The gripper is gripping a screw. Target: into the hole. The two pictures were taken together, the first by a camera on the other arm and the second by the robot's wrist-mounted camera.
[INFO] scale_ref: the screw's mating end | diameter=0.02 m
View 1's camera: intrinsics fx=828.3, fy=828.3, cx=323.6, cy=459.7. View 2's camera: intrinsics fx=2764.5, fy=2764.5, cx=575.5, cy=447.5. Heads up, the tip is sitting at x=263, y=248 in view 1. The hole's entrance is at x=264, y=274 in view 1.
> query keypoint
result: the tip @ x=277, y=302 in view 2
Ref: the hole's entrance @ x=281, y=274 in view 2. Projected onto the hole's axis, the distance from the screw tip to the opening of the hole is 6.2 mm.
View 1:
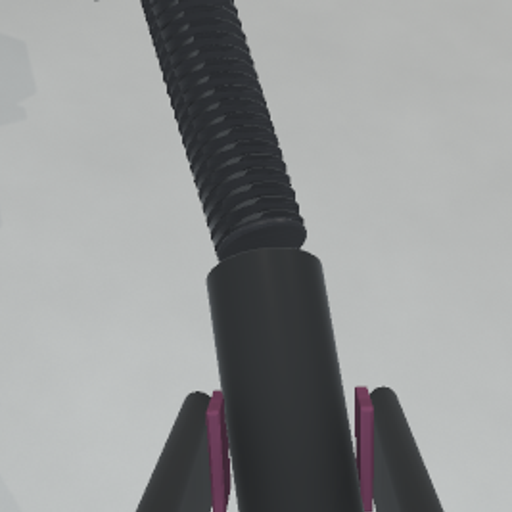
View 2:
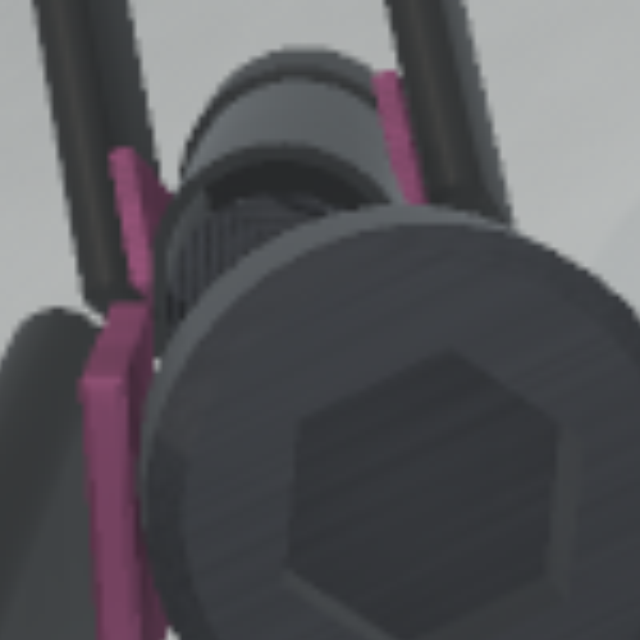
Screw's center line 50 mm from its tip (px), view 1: x=199, y=42
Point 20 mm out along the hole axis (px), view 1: x=250, y=185
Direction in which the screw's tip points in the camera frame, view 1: [0.29, 0.94, -0.18]
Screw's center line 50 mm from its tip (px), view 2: x=339, y=385
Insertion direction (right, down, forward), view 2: [-0.07, -0.22, 0.97]
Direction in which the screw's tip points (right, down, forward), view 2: [-0.19, -0.17, 0.97]
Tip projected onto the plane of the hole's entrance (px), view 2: x=279, y=290
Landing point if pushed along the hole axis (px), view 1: x=267, y=276
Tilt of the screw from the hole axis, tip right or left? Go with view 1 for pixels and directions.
Right
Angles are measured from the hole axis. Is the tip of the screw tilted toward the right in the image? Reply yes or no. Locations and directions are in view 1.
yes
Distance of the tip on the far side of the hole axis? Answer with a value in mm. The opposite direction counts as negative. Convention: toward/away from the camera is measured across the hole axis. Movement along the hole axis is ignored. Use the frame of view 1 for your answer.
+1.3
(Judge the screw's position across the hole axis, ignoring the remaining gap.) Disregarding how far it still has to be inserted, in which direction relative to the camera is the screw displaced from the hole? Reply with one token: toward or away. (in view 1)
away
